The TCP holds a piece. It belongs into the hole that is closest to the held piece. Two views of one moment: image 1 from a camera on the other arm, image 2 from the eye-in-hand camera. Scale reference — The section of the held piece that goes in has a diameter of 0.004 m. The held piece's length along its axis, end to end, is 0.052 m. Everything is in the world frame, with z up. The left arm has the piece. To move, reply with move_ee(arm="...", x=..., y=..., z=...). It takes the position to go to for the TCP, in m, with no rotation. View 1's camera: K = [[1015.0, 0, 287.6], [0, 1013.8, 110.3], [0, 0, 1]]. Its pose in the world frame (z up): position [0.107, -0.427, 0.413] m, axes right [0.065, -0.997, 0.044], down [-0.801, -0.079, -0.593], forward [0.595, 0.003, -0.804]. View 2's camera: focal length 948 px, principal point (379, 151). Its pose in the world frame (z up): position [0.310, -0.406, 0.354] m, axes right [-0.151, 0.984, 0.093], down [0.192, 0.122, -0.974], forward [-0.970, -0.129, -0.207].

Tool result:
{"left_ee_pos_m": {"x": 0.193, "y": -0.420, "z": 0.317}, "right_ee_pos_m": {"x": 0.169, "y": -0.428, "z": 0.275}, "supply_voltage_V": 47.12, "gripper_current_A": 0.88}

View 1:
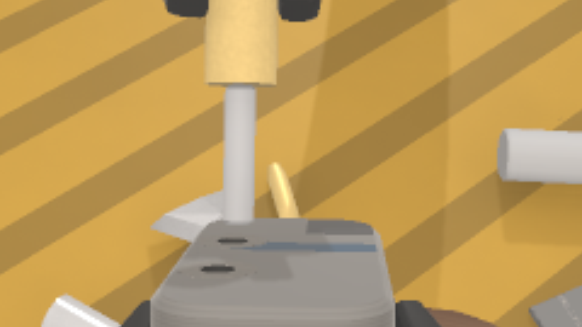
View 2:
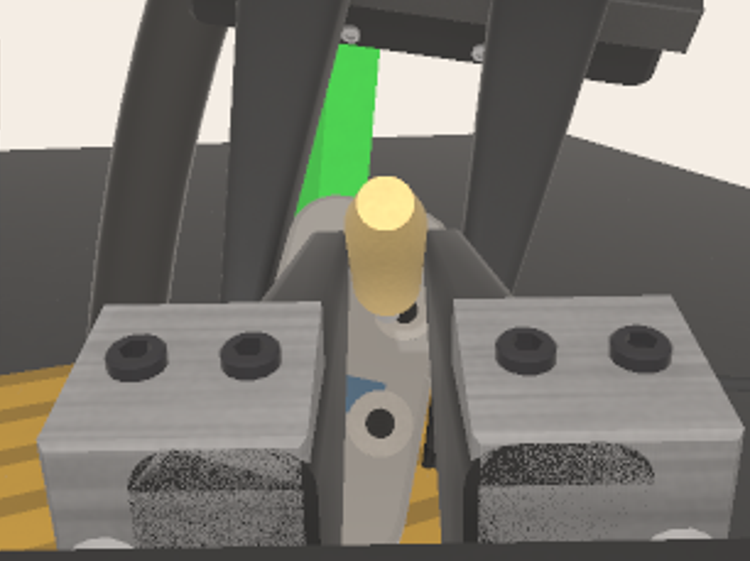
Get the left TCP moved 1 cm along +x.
move_ee(arm="left", x=0.203, y=-0.420, z=0.317)
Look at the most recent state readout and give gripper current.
0.88 A
